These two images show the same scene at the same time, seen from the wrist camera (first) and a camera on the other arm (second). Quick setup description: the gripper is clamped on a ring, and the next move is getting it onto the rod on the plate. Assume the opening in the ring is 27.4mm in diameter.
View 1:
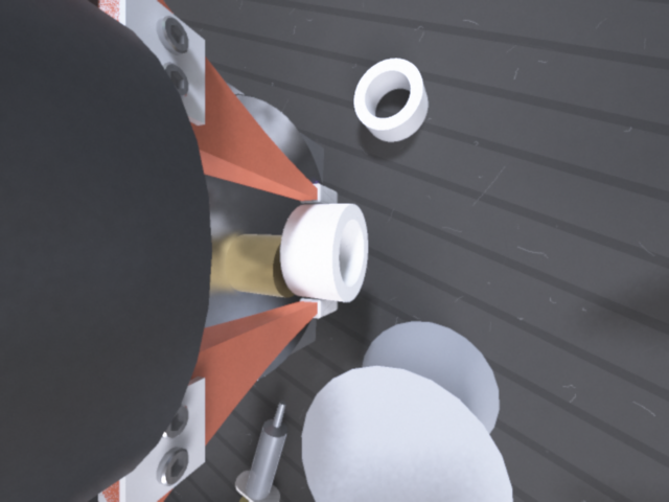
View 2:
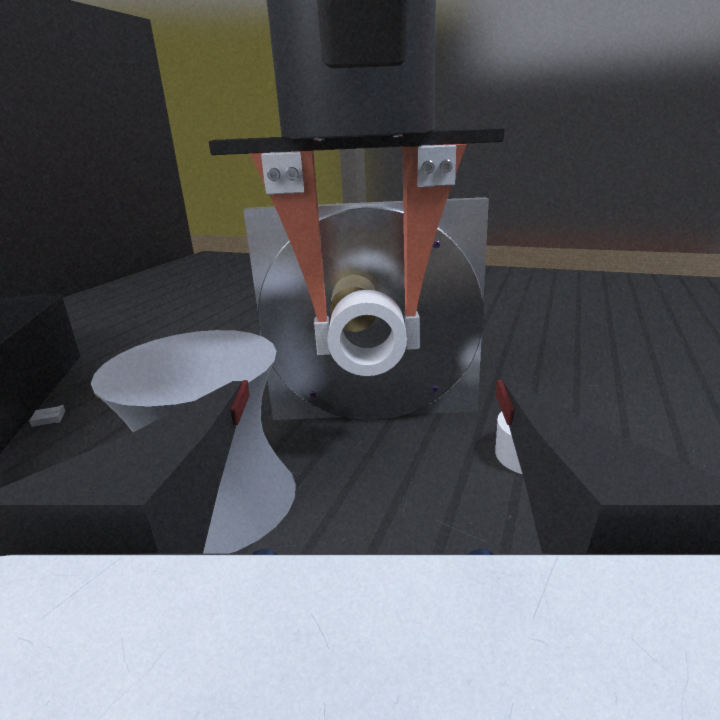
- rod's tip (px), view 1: [291, 266]
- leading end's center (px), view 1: [305, 250]
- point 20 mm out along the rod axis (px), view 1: [334, 270]
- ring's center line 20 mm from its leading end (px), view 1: [348, 252]
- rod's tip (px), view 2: [353, 309]
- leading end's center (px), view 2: [367, 325]
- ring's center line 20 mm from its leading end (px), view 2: [367, 339]
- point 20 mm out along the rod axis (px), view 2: [352, 322]
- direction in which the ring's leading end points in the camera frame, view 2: [-0.01, -0.40, 0.92]
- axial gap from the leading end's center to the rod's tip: 2.0 mm
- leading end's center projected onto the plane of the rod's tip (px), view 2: [367, 323]
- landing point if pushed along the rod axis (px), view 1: [302, 250]
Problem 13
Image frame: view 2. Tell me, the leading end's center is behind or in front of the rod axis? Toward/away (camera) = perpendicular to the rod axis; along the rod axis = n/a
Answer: behind
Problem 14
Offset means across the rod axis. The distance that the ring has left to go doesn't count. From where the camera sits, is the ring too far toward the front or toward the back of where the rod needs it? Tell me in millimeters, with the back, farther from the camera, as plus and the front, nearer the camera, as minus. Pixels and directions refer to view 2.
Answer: +7.8 mm
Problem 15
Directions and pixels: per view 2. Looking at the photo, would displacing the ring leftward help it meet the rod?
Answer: Yes
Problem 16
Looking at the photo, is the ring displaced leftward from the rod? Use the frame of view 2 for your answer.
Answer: No
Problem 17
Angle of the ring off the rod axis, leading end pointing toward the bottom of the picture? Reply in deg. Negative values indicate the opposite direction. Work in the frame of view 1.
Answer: 0
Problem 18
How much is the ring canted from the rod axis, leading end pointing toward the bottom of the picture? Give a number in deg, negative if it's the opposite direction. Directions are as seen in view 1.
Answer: 0
